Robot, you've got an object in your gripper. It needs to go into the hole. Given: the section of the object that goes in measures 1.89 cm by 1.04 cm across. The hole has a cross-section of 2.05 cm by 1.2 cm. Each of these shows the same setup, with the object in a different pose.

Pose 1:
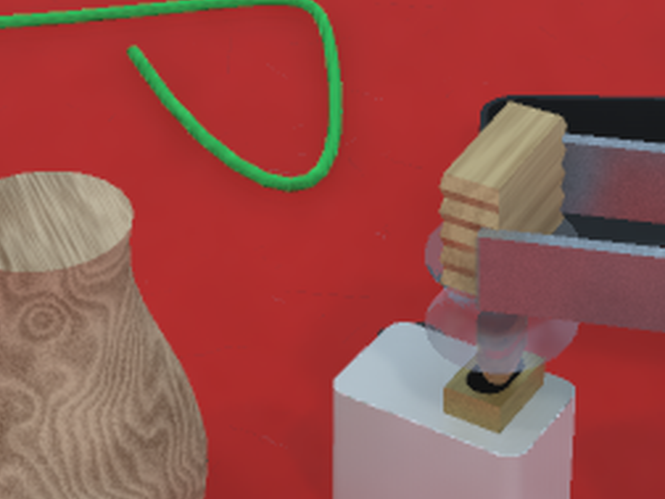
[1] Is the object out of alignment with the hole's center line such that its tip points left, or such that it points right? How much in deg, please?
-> Right, 1°
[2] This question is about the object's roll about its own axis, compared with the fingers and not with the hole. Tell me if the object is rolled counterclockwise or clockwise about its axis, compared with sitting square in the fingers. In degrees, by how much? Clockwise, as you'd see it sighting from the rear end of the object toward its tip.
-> Clockwise, 17°
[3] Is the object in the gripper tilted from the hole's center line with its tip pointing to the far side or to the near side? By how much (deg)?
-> Far side, 3°
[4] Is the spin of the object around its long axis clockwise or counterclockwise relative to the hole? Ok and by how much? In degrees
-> Counterclockwise, 2°
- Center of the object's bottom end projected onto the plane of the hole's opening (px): [501, 372]

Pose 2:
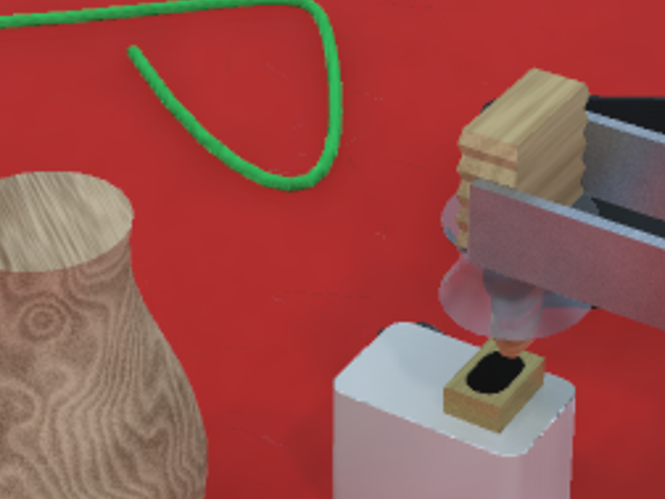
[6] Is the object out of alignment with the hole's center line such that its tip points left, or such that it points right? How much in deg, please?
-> 0°
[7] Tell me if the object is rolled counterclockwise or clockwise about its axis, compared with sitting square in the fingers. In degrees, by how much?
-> 0°
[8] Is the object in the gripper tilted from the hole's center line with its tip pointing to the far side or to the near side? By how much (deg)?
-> 0°
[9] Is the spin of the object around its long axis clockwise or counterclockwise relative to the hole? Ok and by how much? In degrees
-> 0°
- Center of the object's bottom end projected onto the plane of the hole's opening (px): [513, 380]

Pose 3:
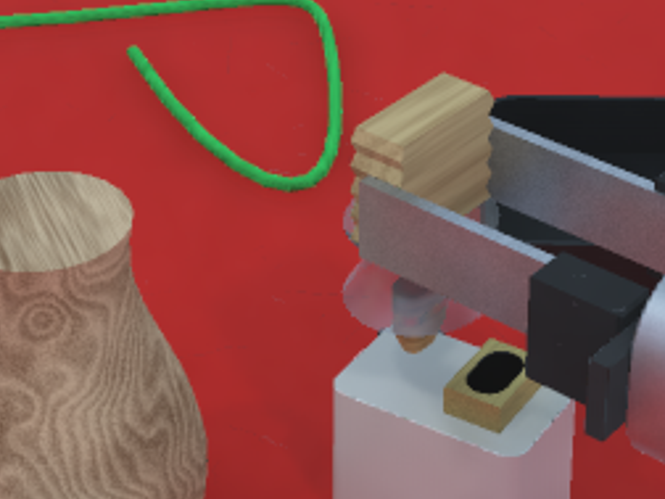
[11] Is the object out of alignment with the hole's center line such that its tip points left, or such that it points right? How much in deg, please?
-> 0°
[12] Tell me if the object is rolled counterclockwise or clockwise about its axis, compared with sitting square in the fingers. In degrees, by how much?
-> 0°
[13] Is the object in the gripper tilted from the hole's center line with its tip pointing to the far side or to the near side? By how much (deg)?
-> 0°
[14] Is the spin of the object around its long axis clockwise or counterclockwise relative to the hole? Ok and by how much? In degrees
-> Clockwise, 7°
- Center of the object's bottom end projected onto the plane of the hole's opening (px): [418, 348]

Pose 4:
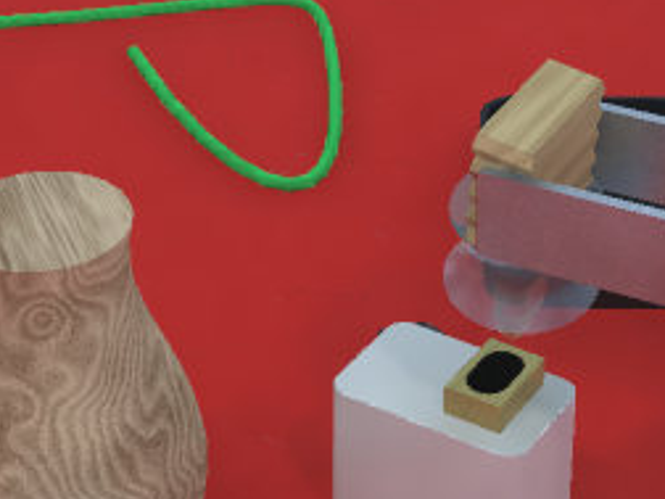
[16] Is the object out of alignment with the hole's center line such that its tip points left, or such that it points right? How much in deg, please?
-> Left, 3°
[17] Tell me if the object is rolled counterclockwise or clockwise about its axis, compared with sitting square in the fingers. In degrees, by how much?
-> Counterclockwise, 1°
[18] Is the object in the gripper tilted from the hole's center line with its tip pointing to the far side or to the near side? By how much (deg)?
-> Far side, 7°
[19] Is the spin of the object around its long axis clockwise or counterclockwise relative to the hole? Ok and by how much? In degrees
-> 0°
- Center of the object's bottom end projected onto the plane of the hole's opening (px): [513, 380]

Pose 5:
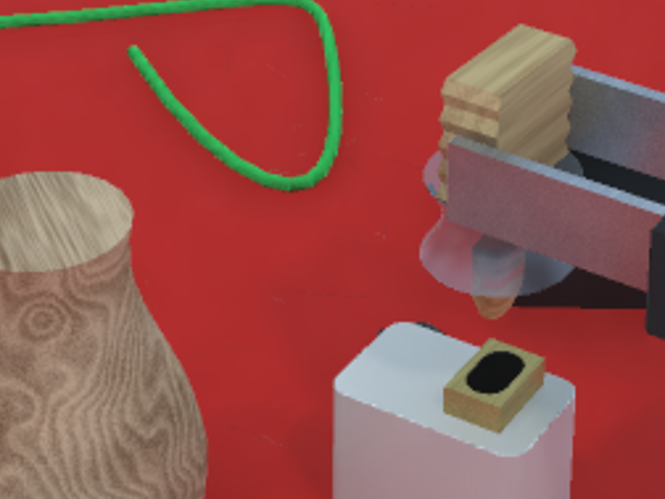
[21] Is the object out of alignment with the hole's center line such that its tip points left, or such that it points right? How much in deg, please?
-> Left, 1°
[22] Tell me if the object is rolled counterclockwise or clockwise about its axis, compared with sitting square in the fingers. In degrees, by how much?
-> 0°
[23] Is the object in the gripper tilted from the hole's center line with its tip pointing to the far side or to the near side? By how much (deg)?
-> Near side, 2°
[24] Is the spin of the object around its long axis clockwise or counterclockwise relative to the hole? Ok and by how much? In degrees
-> Clockwise, 1°
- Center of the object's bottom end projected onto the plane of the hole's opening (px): [492, 385]

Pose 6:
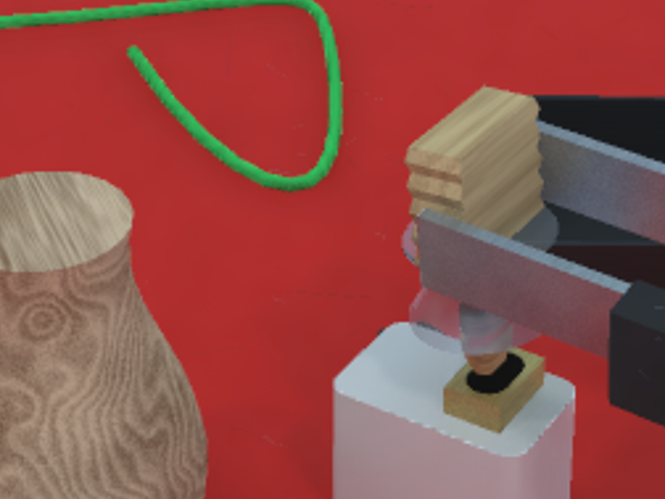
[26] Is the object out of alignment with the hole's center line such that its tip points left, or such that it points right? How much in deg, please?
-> Right, 5°
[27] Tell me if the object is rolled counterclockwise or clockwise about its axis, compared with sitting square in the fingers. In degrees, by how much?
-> Counterclockwise, 1°
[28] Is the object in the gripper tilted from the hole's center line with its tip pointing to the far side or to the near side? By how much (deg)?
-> Near side, 3°
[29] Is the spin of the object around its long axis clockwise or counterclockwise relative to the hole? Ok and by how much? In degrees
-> Clockwise, 2°
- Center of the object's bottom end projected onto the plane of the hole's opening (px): [489, 370]

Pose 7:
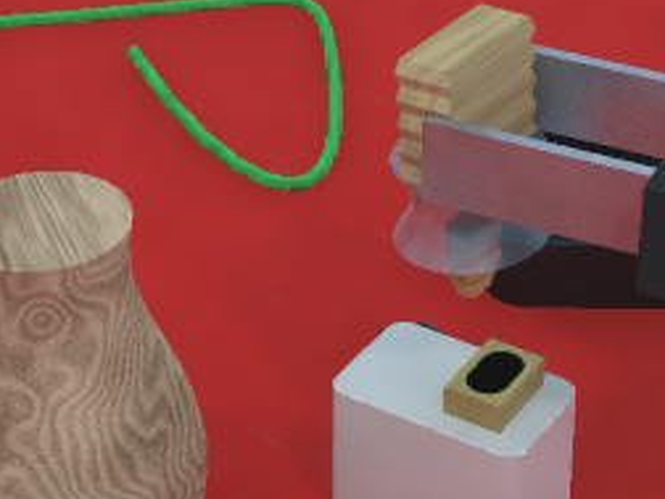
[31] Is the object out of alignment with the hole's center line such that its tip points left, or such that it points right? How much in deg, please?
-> Right, 3°
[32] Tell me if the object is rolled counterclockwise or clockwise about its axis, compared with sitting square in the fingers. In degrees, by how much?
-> Clockwise, 11°
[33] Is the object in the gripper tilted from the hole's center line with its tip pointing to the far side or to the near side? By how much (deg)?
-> Near side, 2°
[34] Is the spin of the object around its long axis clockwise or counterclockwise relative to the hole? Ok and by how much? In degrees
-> Clockwise, 4°
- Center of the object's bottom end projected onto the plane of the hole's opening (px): [471, 369]

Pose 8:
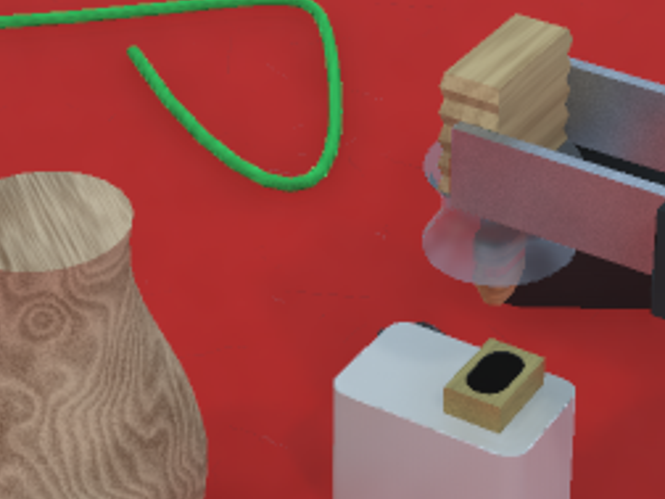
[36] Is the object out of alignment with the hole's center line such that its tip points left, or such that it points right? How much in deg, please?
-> 0°
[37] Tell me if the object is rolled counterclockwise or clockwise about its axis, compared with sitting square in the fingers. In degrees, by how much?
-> 0°
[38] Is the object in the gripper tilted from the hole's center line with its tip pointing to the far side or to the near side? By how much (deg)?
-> 0°
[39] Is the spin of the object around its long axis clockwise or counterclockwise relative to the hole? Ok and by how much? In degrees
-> 0°
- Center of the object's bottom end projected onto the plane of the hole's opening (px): [495, 372]
